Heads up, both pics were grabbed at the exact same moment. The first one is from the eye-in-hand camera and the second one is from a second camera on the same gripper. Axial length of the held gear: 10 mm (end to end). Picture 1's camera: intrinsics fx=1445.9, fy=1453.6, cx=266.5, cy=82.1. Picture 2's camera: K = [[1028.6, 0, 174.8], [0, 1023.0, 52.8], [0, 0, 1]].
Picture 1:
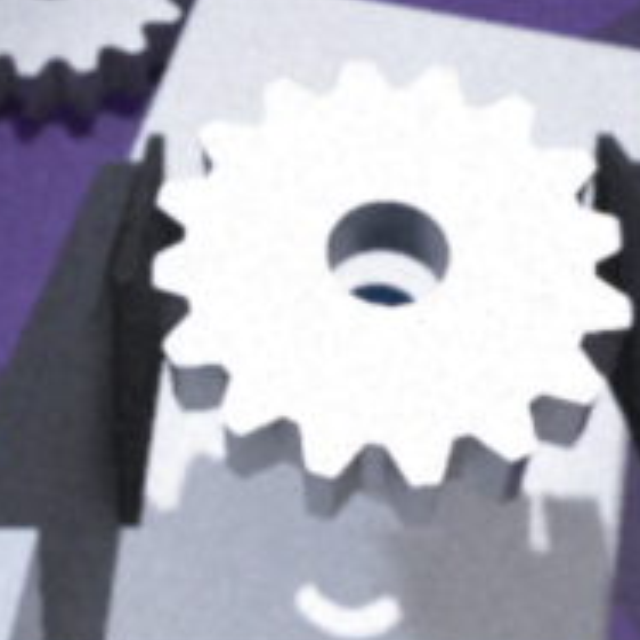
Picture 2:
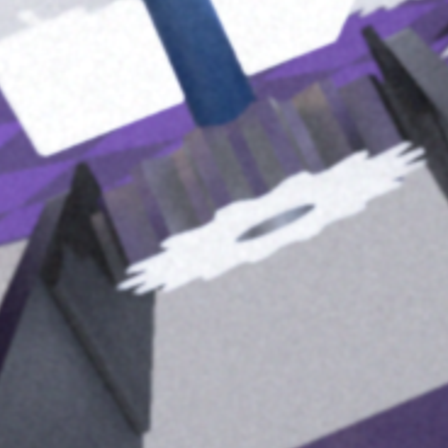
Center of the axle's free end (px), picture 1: [379, 317]
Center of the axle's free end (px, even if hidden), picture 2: [240, 144]
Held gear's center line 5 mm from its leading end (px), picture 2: [260, 191]
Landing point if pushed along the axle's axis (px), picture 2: [239, 145]
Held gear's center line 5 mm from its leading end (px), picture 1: [385, 278]
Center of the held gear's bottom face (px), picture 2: [245, 157]
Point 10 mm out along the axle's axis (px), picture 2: [272, 214]
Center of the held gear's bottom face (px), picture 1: [383, 305]
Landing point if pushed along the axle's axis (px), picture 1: [381, 316]
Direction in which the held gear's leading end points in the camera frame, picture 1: [0.02, 0.62, 0.78]
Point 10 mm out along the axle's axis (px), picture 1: [386, 255]
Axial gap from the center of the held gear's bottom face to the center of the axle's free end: 1.8 mm

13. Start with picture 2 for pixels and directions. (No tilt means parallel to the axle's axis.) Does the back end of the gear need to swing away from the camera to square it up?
Yes

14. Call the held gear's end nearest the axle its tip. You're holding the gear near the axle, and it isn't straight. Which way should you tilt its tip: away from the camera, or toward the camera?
toward
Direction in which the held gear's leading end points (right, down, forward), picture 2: [-0.38, -0.85, 0.36]
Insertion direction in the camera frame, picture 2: [-0.38, -0.88, 0.29]
